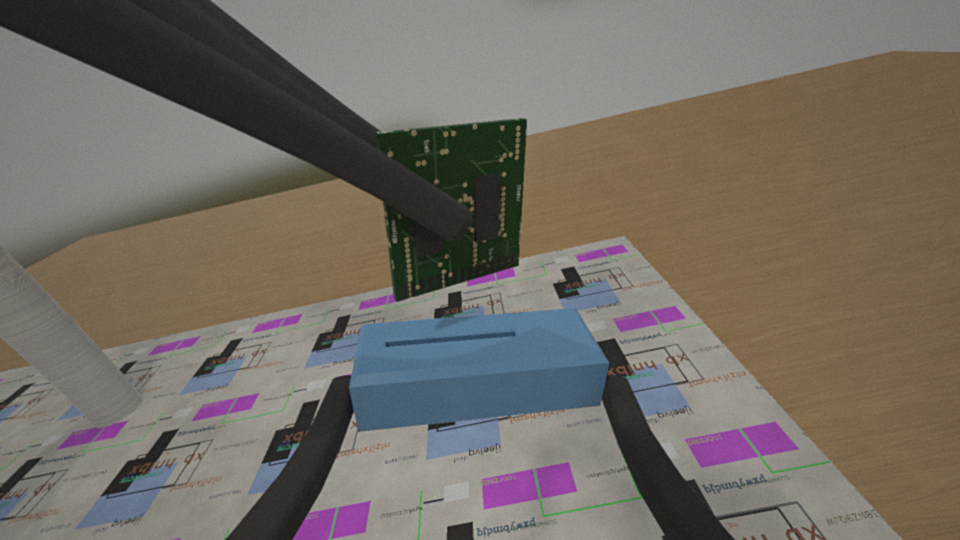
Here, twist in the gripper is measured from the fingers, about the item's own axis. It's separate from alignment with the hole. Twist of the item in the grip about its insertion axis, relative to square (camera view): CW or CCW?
CCW

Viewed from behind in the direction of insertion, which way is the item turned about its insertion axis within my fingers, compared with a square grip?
Anticlockwise

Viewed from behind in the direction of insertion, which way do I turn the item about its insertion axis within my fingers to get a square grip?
Clockwise

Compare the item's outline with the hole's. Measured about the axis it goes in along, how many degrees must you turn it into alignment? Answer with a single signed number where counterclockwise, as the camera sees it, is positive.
-23 degrees

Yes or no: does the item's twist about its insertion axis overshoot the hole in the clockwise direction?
No

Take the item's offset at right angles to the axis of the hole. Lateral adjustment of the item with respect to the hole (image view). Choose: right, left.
Left

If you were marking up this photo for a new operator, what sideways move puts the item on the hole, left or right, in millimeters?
Left, 2.4 mm

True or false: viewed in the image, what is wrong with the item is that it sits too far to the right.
True
